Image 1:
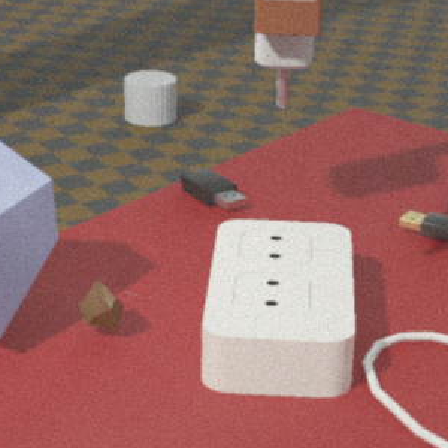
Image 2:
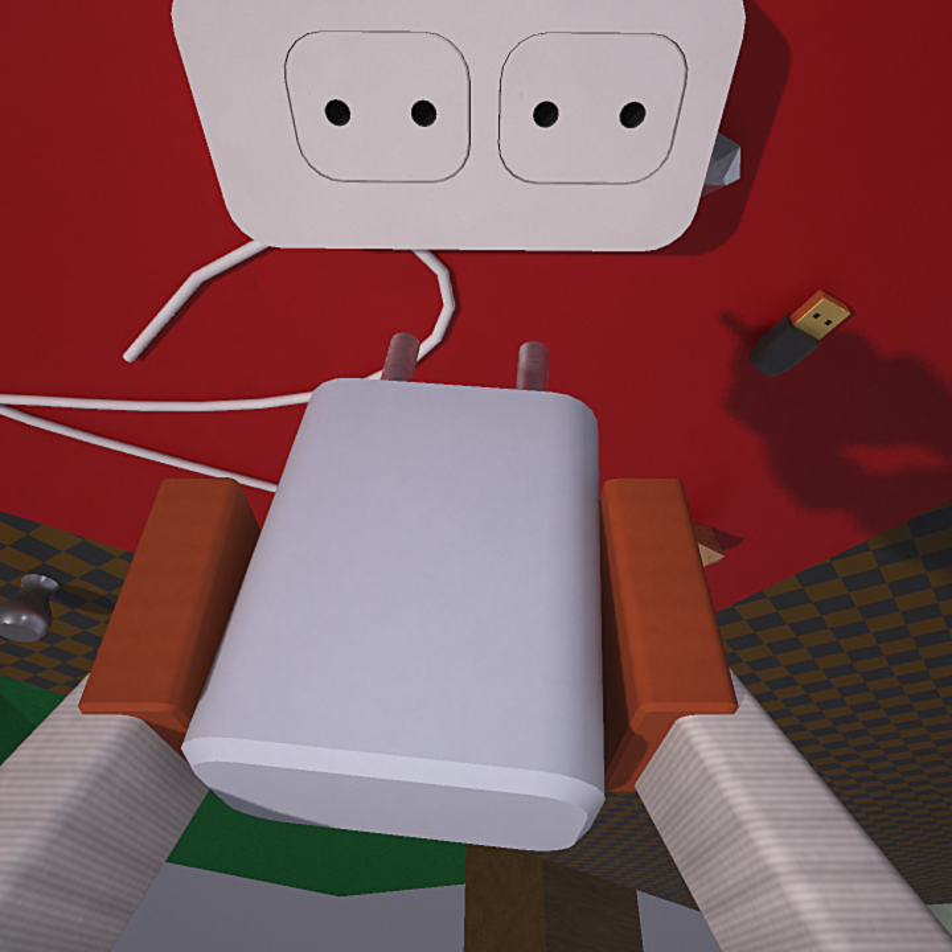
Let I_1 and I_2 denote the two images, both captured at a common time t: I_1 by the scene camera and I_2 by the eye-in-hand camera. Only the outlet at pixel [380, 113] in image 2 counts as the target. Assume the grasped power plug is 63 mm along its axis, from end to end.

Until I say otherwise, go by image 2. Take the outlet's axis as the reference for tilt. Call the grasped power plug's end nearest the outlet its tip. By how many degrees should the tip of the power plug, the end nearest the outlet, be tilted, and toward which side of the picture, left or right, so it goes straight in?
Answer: 5° to the left

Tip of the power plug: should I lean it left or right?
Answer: Left.

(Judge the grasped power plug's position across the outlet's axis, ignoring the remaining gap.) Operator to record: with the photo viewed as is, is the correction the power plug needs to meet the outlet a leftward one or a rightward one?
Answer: Leftward
